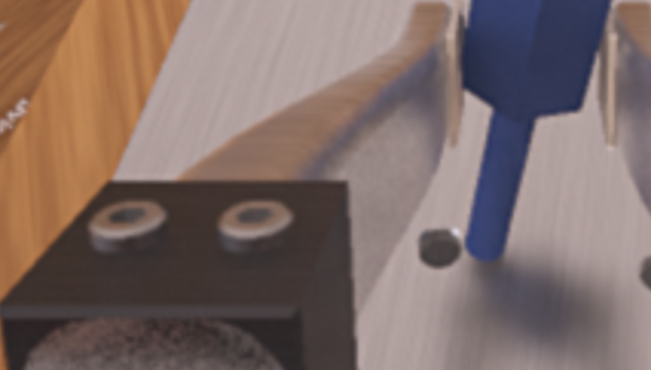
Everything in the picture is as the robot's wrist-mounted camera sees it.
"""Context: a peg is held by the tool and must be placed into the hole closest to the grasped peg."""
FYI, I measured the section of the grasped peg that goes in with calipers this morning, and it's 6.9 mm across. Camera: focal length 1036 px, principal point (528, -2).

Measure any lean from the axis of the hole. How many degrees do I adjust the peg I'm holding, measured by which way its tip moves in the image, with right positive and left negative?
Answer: 13°
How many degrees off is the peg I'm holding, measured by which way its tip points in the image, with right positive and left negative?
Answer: -13°
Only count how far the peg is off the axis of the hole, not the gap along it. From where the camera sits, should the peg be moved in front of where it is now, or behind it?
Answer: behind
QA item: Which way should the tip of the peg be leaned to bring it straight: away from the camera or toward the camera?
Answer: The tip should be leaned 12° away from the camera.
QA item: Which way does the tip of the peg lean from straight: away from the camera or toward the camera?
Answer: The tip leans 12° toward the camera.
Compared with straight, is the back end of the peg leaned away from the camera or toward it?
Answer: Away from the camera
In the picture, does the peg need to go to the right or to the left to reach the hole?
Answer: It needs to go to the left.
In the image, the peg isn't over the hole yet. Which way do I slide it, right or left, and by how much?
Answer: Left, 7.3 mm
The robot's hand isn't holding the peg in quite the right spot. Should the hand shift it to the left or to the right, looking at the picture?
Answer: It should shift it to the left.
